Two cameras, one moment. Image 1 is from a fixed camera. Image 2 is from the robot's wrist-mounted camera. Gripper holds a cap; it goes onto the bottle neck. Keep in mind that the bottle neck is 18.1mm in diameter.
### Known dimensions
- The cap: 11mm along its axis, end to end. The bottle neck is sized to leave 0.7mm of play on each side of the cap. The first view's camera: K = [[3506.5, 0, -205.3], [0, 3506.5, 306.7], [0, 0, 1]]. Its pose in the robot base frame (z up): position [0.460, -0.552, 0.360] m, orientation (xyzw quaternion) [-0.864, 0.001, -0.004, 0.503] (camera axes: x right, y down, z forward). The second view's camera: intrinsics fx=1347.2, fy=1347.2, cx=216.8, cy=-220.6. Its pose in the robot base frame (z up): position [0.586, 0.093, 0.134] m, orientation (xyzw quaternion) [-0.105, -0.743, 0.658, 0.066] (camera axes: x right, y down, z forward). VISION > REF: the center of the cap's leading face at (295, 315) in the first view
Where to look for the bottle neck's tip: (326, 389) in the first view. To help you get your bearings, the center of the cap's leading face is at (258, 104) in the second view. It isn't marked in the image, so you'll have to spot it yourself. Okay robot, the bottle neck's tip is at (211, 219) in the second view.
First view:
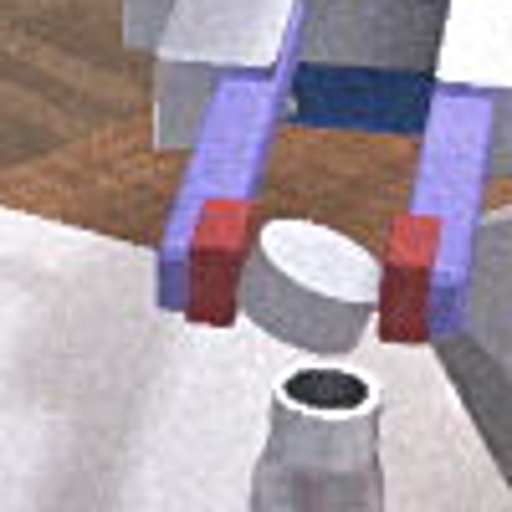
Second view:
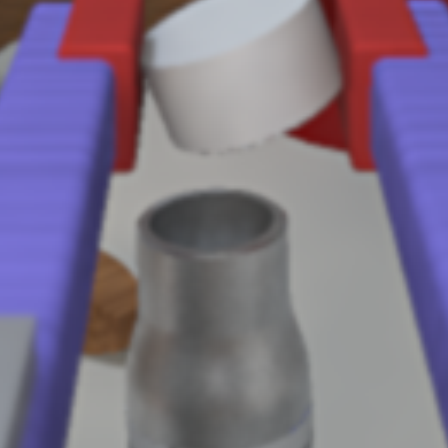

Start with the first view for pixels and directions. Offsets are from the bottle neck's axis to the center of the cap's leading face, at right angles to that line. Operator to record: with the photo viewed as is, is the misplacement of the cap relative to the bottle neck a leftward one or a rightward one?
Leftward

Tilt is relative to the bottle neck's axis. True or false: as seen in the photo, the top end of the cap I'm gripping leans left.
False

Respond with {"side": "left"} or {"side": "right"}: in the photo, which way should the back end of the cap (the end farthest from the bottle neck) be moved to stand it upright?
{"side": "left"}
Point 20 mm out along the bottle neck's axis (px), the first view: (336, 283)
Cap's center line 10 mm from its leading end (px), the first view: (320, 266)
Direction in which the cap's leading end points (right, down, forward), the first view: [-0.33, 0.79, 0.51]
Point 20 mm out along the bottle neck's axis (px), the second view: (204, 56)
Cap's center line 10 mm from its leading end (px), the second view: (227, 28)
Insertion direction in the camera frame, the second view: [0.04, 0.99, 0.13]
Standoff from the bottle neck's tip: 13.7 mm
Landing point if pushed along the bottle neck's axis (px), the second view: (262, 214)
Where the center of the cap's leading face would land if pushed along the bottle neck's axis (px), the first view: (289, 386)
